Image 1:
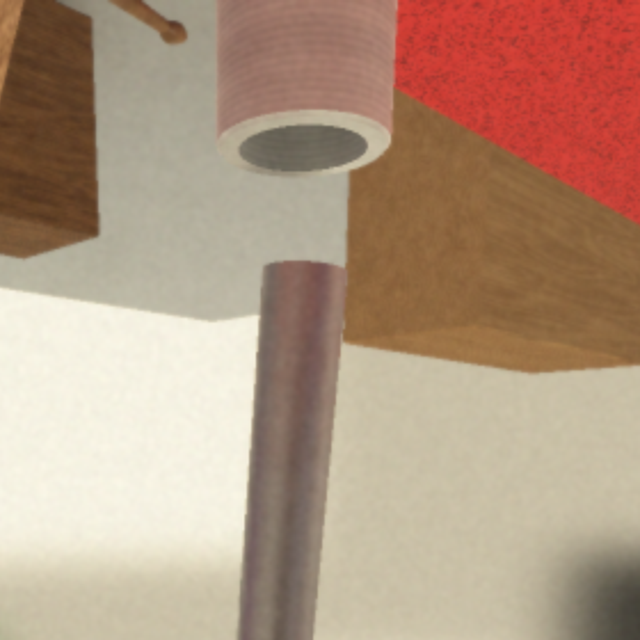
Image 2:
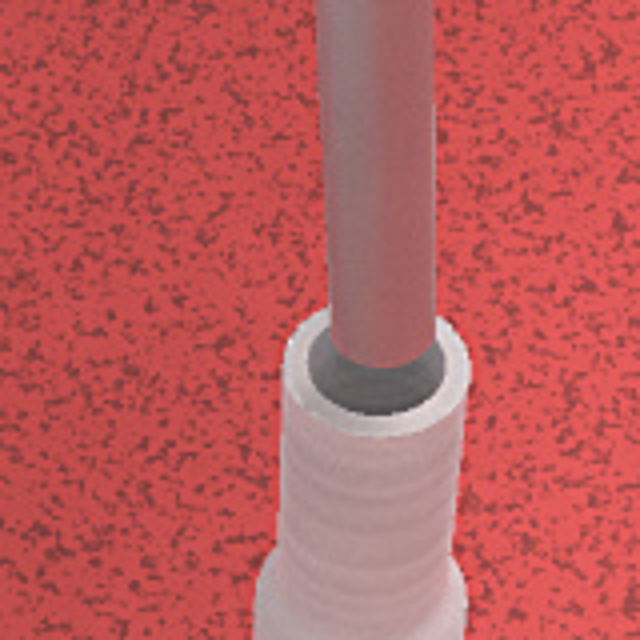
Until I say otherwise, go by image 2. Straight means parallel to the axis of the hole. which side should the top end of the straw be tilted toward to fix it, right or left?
right

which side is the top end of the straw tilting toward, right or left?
left

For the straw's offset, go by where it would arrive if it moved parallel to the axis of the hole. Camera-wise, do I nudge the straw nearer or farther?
farther

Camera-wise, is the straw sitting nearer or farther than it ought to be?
nearer
